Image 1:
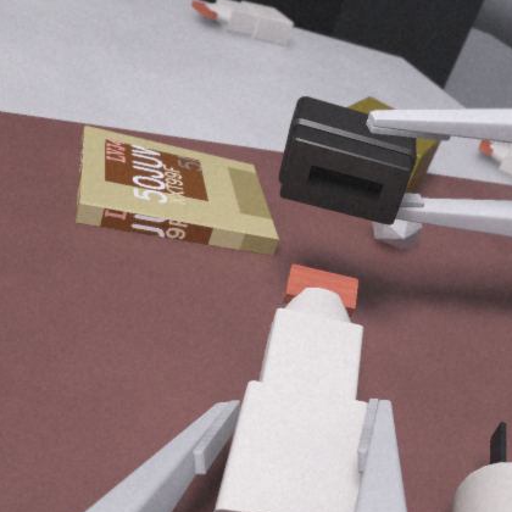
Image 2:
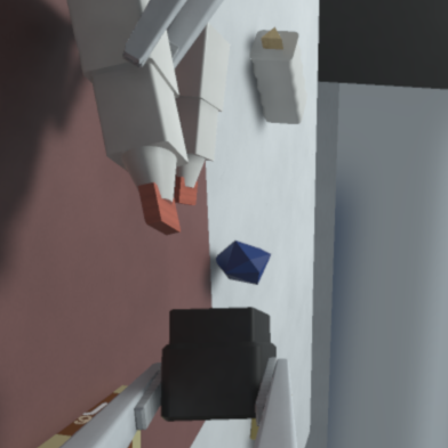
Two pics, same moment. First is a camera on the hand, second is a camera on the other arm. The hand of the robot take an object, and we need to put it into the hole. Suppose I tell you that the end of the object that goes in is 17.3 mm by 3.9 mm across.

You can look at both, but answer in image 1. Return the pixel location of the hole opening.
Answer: [344, 184]
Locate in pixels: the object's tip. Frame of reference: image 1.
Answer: [323, 275]
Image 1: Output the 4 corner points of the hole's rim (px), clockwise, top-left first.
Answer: [311, 164], [383, 184], [377, 203], [306, 184]
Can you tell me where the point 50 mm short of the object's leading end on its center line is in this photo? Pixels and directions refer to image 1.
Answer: [294, 460]
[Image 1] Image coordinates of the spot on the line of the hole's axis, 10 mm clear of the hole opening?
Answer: [342, 204]
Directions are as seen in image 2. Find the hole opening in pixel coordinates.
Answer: [224, 312]
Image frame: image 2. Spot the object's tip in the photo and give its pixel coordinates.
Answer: [164, 228]
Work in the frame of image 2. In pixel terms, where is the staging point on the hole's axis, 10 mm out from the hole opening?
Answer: [224, 271]
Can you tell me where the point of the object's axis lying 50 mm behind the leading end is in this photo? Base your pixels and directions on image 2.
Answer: [126, 44]
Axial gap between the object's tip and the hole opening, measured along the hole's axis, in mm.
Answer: 21.4 mm
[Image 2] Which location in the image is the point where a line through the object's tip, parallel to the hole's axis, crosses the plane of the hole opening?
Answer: [163, 314]
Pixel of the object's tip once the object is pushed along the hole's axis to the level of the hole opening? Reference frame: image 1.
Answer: [330, 228]
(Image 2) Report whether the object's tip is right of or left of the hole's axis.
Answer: Left
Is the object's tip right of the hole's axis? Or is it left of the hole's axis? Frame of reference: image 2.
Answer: Left
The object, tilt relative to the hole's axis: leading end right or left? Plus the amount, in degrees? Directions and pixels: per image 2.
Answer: Right, 11.8°
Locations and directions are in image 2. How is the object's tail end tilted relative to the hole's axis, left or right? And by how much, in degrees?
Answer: Left, 11.8°
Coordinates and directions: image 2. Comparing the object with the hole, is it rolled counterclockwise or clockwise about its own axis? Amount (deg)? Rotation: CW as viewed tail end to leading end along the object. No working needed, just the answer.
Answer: Clockwise, 0.9°
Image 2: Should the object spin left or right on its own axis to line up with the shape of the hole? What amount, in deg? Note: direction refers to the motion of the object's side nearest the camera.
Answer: Right, 0.9°
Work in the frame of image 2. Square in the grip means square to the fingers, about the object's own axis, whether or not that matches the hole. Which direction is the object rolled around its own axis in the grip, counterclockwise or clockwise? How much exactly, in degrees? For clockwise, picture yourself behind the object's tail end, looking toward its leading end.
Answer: Clockwise, 20.3°
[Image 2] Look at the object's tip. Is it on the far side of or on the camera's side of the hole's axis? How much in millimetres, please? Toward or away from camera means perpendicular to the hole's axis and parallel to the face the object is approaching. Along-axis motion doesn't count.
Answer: Far side, 3.7 mm
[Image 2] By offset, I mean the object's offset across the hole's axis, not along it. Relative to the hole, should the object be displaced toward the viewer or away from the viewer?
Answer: Toward the viewer
